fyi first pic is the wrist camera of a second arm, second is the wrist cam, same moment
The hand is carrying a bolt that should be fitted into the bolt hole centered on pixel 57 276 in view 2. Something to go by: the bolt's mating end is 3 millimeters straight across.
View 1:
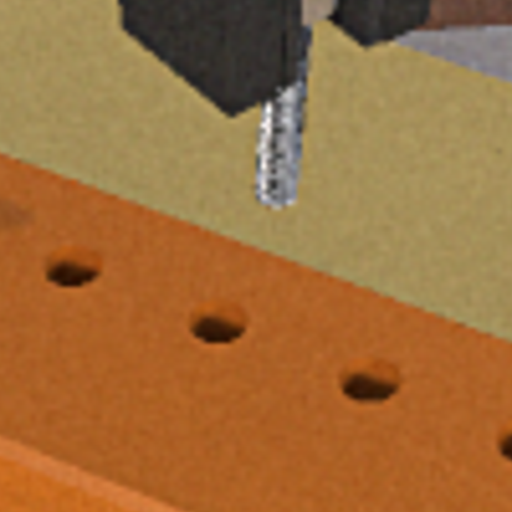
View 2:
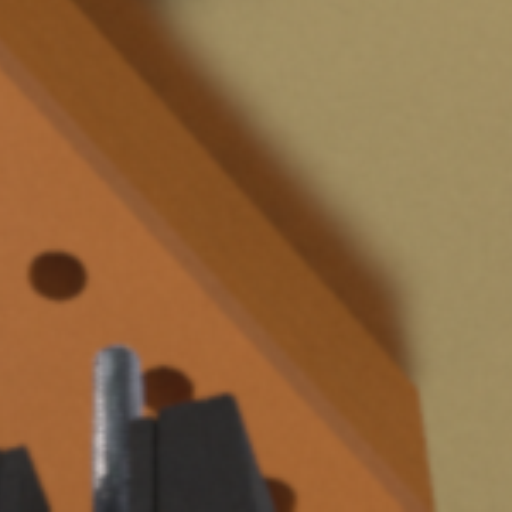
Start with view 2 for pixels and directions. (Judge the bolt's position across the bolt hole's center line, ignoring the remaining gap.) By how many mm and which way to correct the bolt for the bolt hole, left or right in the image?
5 mm left
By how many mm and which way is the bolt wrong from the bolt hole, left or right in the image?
5 mm right
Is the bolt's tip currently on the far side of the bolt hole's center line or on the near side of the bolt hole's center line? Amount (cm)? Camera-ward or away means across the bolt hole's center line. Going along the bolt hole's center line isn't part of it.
0.2 cm to the near side
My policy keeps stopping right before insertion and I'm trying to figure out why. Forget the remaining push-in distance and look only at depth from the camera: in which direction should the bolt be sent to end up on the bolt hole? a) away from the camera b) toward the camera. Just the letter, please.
a
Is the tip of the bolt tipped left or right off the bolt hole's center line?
Left
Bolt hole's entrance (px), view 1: (217, 321)
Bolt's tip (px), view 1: (275, 195)
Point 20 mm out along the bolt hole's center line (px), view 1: (208, 110)
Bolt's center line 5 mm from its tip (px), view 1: (280, 138)
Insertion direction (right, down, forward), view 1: [0.09, 0.66, 0.74]
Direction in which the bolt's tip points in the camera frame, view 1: [0.00, 0.71, 0.70]
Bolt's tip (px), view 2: (116, 362)
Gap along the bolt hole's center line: 0.9 cm
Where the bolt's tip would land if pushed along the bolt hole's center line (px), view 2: (129, 263)
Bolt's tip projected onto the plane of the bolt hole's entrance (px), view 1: (277, 288)
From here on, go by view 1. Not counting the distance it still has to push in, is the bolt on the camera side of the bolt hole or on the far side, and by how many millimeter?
On the far side, 3 mm.
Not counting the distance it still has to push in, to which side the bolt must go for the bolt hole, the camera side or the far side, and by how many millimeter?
To the camera side, 3 mm.
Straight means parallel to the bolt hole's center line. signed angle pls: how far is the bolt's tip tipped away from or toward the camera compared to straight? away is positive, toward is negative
-4°
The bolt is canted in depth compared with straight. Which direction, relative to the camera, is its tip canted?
Toward the camera
